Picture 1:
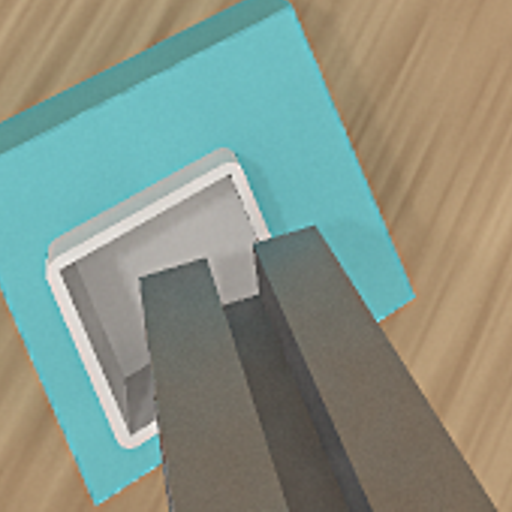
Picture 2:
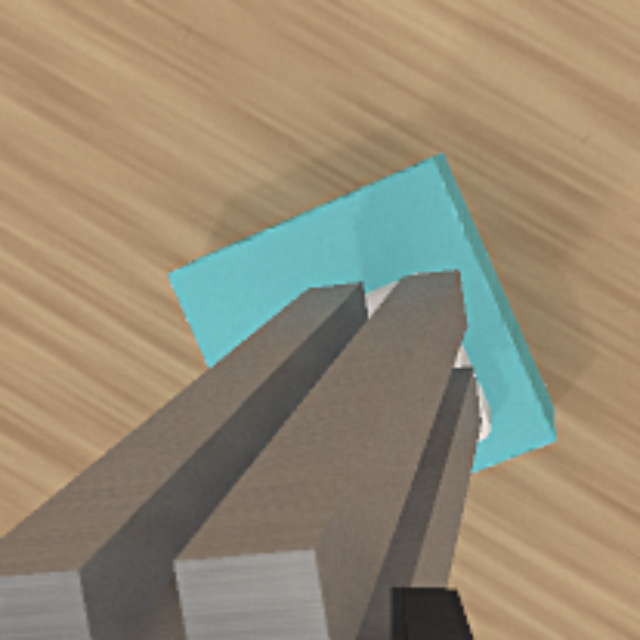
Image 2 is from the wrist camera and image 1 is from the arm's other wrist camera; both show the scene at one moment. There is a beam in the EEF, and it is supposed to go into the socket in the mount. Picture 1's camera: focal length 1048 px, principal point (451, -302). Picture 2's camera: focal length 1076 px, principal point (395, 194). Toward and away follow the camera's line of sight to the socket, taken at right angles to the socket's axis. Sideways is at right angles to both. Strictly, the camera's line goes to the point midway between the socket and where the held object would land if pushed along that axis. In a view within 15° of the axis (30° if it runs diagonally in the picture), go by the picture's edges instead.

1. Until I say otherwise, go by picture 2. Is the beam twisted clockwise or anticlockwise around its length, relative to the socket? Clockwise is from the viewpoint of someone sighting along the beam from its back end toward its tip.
Clockwise
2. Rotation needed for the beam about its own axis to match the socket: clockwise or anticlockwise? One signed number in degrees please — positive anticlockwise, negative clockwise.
15
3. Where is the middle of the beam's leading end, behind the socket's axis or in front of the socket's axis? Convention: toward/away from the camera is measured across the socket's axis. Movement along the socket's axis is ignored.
In front
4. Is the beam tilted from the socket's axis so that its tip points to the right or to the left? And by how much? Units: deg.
Right, 1°
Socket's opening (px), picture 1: (181, 301)
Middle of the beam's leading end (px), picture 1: (241, 341)
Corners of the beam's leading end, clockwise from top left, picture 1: (138, 277), (315, 224), (339, 402), (162, 466)
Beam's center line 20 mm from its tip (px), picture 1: (261, 399)
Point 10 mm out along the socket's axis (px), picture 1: (187, 326)
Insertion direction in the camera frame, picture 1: [-0.34, 0.11, 0.93]
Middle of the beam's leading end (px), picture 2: (394, 354)
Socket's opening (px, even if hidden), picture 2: (379, 387)
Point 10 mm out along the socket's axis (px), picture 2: (372, 401)
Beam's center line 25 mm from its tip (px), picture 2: (373, 390)
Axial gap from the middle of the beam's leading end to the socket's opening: 9 mm
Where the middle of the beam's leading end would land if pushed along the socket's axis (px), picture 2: (400, 343)
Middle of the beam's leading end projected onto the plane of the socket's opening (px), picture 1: (233, 317)
